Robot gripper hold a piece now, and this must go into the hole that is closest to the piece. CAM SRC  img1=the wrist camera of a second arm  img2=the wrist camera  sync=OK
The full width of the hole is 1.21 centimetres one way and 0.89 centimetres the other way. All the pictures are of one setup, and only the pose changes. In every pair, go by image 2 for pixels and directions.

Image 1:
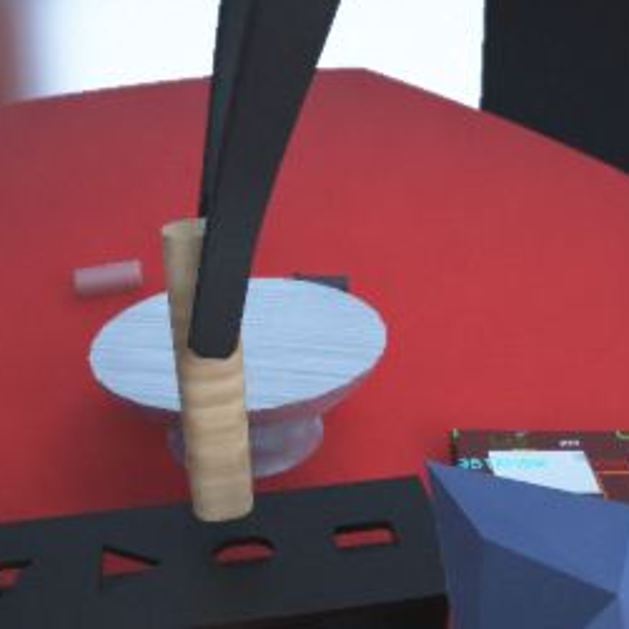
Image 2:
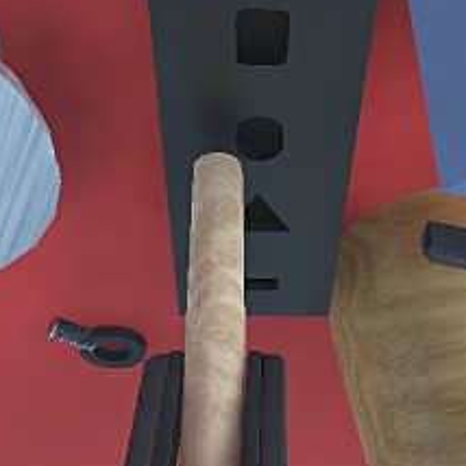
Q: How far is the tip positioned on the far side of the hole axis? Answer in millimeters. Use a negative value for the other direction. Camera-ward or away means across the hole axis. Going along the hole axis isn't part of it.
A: 3
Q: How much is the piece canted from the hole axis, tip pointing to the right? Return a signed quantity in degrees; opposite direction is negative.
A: -1
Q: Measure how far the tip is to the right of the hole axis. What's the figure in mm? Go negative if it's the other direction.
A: -7
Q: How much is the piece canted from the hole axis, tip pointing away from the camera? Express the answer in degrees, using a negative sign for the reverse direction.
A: 1
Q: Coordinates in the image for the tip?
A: [218, 174]
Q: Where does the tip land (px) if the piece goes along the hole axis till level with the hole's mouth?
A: [220, 149]
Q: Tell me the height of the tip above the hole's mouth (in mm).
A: 6 mm

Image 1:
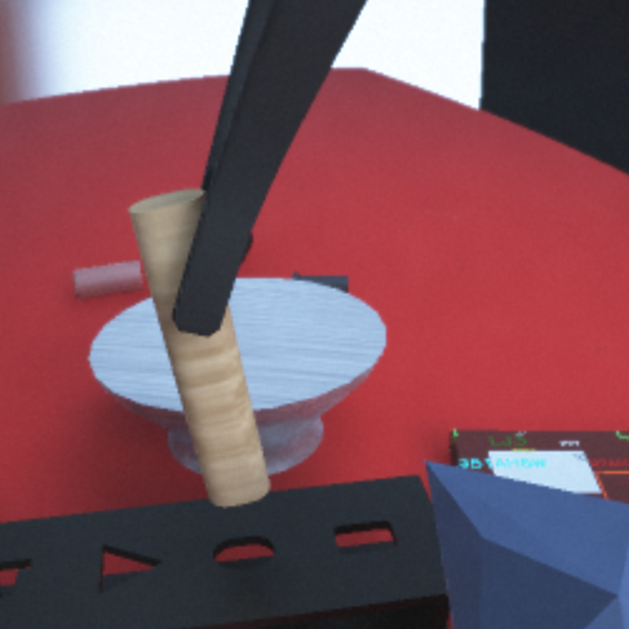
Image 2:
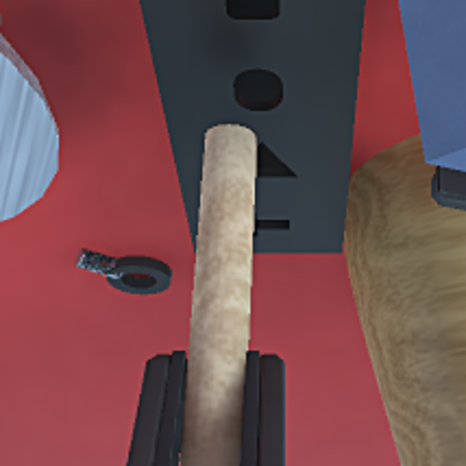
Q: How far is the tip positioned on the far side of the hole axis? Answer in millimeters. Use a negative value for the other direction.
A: 0
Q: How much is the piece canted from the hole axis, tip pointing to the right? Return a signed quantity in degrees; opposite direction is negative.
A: 0
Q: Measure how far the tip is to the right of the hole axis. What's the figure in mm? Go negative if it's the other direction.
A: -4
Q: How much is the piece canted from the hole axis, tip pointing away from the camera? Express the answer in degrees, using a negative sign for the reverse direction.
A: -7
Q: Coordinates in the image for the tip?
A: [231, 141]
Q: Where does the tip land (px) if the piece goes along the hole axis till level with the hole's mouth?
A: [234, 89]
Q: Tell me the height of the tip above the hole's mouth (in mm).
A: 12 mm
